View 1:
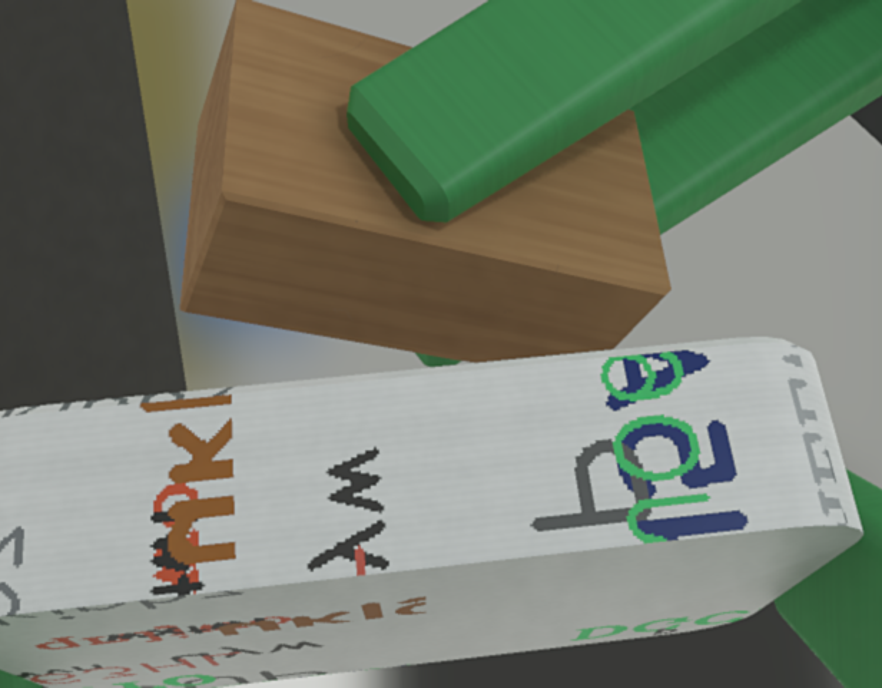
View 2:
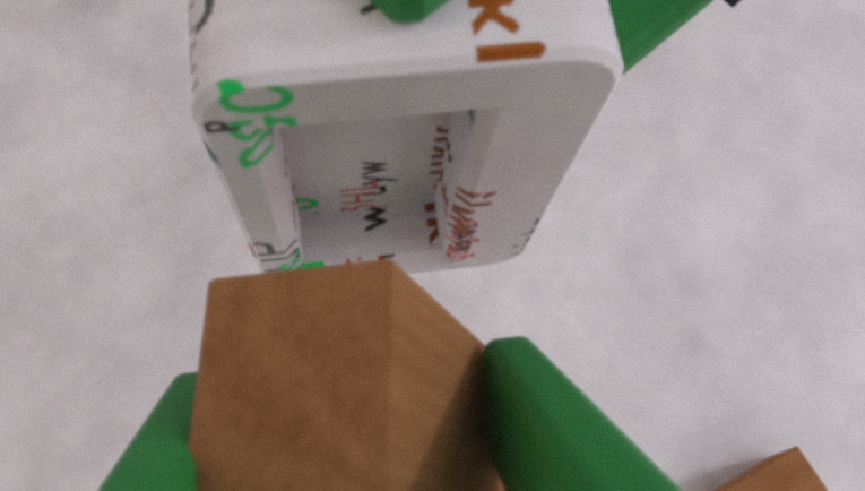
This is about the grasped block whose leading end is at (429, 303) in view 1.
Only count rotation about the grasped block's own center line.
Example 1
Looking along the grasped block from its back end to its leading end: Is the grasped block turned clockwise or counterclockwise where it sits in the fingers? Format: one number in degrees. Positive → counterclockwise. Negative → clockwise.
22.6
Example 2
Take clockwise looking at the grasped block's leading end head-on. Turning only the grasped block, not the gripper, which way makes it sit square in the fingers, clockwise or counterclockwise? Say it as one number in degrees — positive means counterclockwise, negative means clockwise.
22.6
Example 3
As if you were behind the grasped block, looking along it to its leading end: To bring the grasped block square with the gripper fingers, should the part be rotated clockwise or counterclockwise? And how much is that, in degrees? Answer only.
Clockwise, 22.6°
